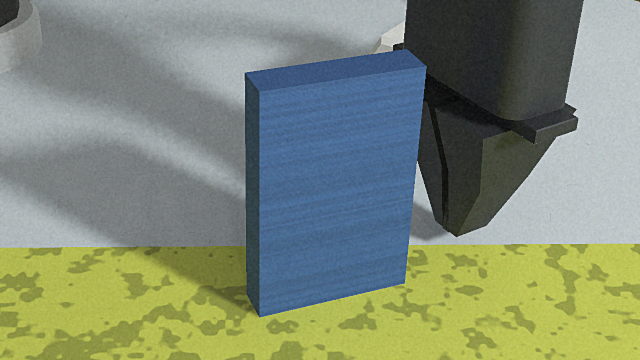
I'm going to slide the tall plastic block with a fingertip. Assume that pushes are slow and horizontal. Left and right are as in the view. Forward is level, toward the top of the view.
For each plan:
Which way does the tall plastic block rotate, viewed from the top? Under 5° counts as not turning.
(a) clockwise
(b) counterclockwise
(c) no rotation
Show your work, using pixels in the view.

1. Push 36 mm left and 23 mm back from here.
Center of mass: (331, 186)
Path: (460, 225) to (382, 254)
Looking along the push, its line passes 1 mm right of the center of mass.
That leaves almost no lever to turn it.
Answer: c
